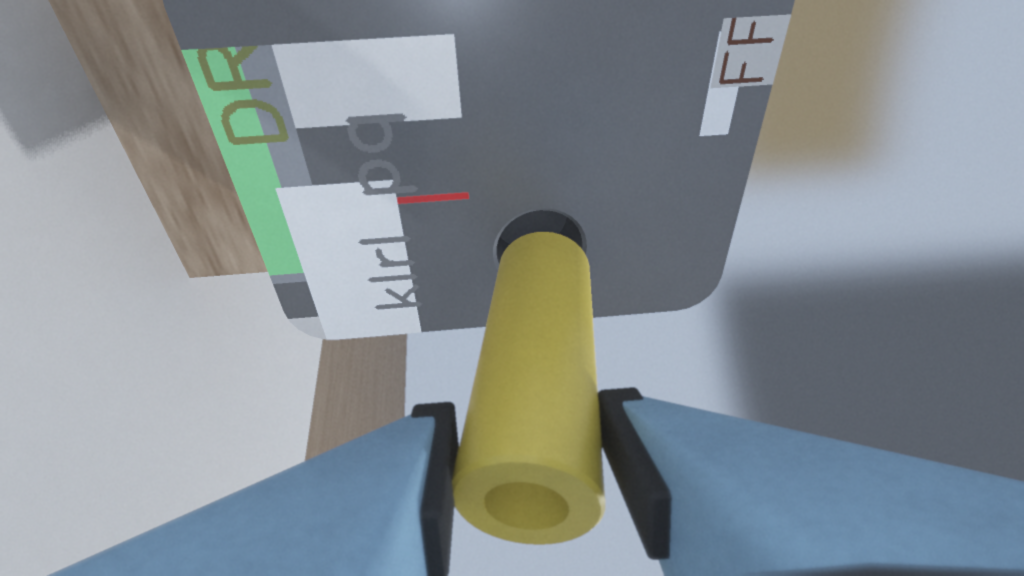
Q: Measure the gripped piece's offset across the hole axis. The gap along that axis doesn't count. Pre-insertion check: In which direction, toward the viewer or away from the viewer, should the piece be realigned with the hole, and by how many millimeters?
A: Toward the viewer, 1.4 mm
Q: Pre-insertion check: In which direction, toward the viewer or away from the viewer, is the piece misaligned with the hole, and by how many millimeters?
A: Away from the viewer, 1.4 mm
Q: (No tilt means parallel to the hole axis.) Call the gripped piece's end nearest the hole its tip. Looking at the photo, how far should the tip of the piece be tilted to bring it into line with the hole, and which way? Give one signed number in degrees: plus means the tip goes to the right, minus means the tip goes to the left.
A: -11°
